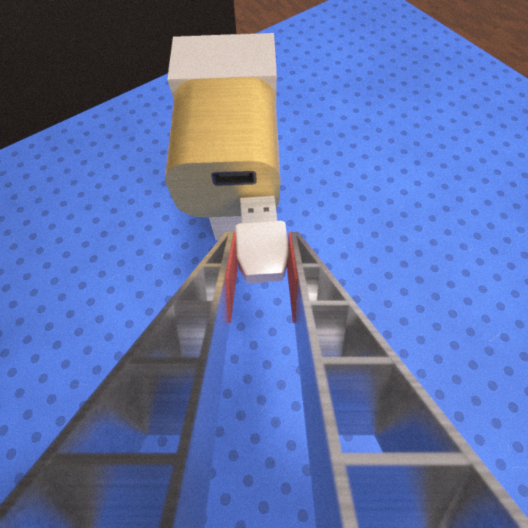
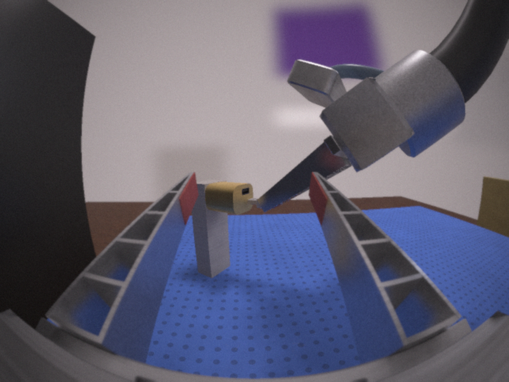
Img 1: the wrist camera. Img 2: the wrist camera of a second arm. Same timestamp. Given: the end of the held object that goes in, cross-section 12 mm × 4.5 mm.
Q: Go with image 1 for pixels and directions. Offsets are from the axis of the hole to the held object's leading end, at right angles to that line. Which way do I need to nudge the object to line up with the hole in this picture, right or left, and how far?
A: Left, 7.7 mm
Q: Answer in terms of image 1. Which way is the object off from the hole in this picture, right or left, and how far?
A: Right, 7.7 mm
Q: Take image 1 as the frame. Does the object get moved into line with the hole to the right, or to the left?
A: left
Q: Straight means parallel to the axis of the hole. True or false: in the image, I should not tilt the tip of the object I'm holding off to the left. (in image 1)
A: True
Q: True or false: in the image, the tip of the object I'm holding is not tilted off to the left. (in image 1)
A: False
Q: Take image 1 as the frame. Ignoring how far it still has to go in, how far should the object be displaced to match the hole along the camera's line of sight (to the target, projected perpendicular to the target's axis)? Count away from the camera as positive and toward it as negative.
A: -11.1 mm
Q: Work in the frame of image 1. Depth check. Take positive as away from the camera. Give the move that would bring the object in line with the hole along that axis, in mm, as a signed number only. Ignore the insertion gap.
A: -11.1
